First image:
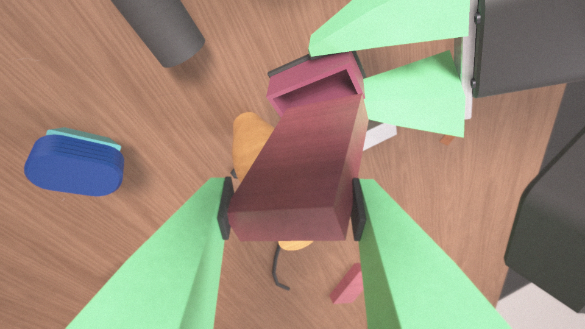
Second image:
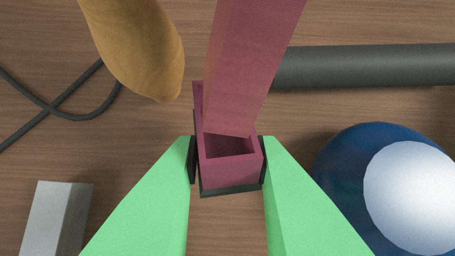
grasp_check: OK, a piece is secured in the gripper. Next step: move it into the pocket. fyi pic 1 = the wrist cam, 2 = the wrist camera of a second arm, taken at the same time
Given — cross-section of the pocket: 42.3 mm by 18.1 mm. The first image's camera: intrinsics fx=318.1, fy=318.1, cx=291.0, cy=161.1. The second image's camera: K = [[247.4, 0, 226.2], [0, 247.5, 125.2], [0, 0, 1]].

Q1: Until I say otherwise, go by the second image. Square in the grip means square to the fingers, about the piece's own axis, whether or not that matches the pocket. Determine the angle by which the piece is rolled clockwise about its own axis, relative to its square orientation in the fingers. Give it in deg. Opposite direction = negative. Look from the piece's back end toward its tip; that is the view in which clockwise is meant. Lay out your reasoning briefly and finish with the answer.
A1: Across its tip, its midline runs from (202, 94) to (241, 100)
Square in the fingers, that would run from (204, 90) to (241, 104)
So it's rolled about 21° counterclockwise
=> -21

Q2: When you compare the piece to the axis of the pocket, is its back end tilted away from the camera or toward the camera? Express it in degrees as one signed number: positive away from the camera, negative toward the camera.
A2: 7

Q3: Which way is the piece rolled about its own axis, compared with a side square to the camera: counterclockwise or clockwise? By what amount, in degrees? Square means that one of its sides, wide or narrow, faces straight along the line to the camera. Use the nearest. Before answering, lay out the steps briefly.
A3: Across its tip, its midline runs from (202, 94) to (241, 100)
Square to the camera, that would run from (203, 92) to (241, 103)
So it's rolled about 12° counterclockwise
=> counterclockwise, 12 degrees

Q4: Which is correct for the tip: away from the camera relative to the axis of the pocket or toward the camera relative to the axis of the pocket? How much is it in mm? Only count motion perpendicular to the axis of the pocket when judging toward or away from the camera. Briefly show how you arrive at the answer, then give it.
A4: The second image: tip at (222, 97), pocket at (222, 114)
The first image: tip at (326, 113), pocket at (315, 97)
Let g be the gap along the axis, d the offset away from the second image's camera, and s the offset to the right in the second image
s ≈ -0.1 mm
In the second image it looks 5.9 mm out along the axis: 0.69 g + 0.73 d = 5.9
In the first image it looks 6.2 mm across the axis (right is positive): -0.94 d - 0.35 s = 6.2
Solving: g = 15.5 mm, d = -6.6 mm
=> toward, 6.6 mm

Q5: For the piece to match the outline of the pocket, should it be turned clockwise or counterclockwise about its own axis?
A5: counterclockwise

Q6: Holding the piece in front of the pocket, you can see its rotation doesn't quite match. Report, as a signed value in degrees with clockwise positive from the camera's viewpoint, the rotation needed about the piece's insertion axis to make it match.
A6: -6 degrees

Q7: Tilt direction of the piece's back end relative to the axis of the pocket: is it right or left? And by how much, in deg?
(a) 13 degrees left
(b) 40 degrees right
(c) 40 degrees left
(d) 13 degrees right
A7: d

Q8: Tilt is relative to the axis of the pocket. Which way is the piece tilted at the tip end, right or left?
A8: Left
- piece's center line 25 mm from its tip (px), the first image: (315, 141)
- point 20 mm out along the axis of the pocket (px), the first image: (313, 122)
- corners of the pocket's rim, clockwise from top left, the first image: (272, 98), (346, 69), (359, 96), (288, 121)
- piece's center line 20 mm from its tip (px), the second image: (237, 44)
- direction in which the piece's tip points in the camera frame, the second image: [-0.24, 0.73, 0.65]
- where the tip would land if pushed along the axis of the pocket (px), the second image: (222, 126)
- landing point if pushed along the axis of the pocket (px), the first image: (327, 94)

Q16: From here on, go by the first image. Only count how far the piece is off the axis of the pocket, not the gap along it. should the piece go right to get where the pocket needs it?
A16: no

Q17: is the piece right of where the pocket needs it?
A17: yes

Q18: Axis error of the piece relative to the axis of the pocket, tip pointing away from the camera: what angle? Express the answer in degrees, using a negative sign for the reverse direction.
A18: 11

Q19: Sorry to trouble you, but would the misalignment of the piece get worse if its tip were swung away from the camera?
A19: Yes
